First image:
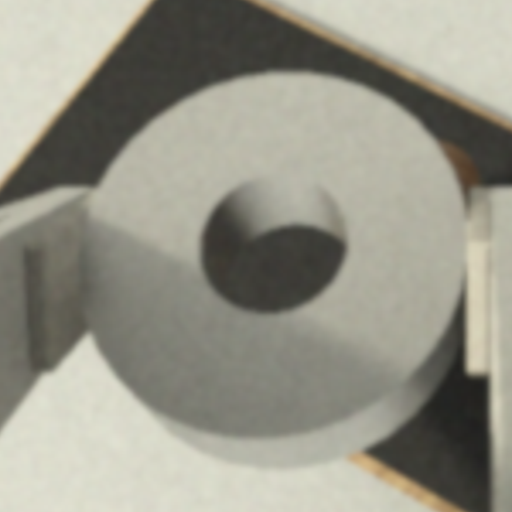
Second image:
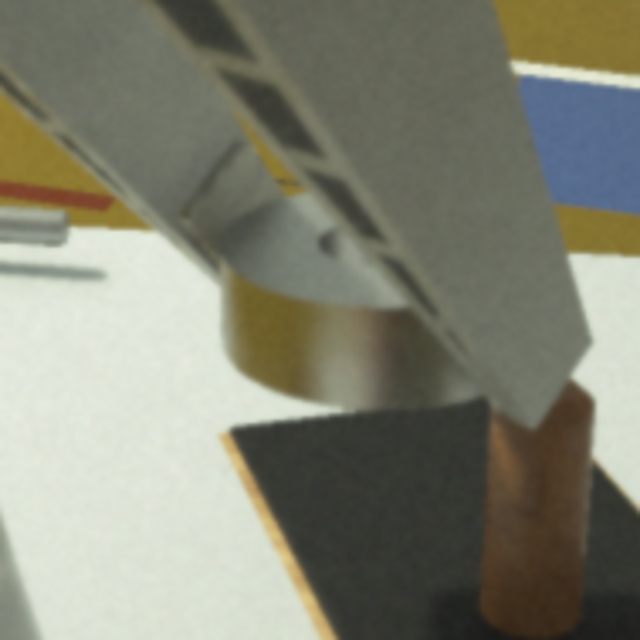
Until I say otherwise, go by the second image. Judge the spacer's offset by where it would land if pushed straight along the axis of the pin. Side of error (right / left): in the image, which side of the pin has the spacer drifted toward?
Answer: Left
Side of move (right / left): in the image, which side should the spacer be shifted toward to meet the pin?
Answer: Right
